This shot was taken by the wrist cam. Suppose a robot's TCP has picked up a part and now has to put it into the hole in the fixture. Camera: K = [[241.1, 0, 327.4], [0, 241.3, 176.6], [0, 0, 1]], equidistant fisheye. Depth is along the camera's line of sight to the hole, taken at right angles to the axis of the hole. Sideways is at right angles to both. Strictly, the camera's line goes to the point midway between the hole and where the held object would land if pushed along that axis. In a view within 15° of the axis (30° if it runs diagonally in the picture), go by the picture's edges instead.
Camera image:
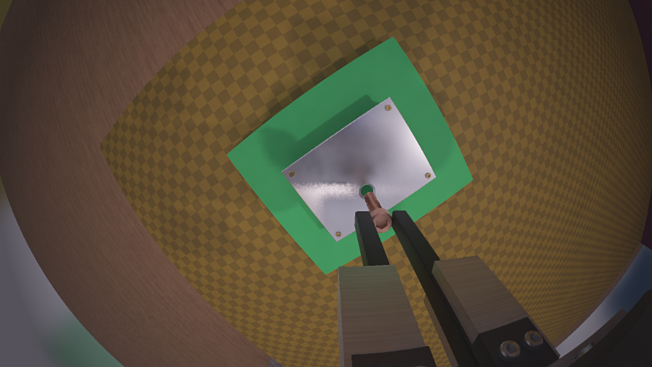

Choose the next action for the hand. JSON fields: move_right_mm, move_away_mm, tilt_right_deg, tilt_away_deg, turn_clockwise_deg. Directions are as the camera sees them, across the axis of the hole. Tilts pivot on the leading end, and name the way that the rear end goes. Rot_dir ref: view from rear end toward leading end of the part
{"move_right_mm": 0.0, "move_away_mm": 0.0, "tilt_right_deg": 0, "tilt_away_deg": 0, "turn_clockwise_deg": 0}
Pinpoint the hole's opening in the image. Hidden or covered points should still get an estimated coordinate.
[367, 191]
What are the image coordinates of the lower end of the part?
[369, 197]
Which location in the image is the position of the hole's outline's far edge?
[369, 197]
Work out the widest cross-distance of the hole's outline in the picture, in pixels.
13
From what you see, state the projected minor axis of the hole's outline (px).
12
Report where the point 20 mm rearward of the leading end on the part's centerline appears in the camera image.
[375, 208]
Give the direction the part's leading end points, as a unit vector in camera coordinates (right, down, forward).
[0.00, -0.27, 0.96]
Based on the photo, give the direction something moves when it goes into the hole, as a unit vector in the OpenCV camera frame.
[0.00, -0.27, 0.96]
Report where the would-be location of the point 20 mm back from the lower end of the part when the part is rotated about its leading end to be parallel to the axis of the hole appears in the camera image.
[375, 208]
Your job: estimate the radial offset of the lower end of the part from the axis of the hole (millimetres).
0.0
